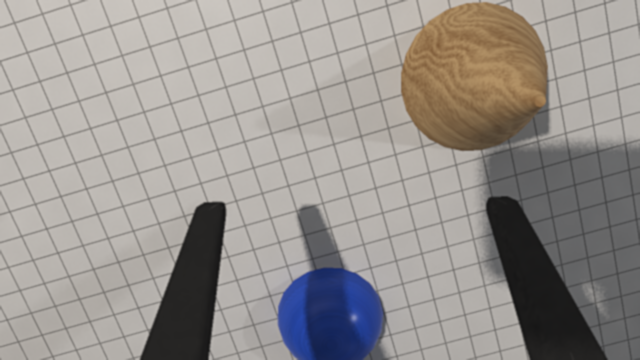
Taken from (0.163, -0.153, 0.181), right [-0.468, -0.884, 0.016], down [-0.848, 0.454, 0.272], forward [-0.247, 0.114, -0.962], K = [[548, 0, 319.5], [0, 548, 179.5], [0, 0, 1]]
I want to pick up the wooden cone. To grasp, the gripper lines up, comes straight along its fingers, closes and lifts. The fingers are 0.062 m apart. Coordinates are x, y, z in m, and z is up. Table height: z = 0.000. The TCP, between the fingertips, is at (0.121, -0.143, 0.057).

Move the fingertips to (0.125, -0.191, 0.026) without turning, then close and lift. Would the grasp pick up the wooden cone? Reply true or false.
true
